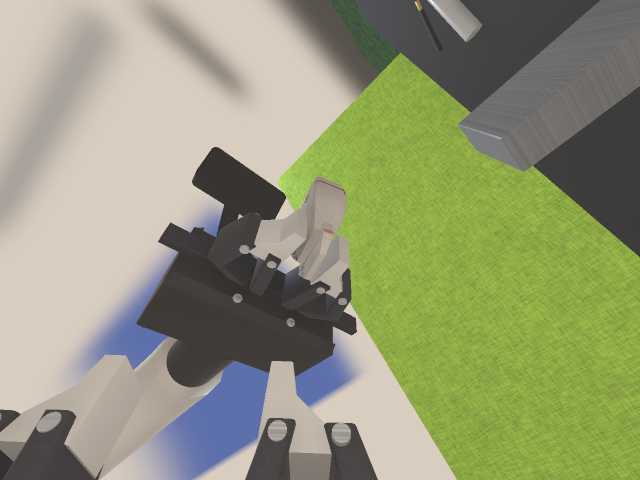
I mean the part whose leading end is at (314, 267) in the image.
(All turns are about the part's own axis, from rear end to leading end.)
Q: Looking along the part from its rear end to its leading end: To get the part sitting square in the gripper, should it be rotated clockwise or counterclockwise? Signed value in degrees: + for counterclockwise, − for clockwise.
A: 14

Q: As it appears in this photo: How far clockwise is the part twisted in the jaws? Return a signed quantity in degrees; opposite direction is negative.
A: -14

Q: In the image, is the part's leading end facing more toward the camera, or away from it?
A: Toward

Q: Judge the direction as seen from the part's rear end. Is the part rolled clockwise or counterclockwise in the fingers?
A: Clockwise
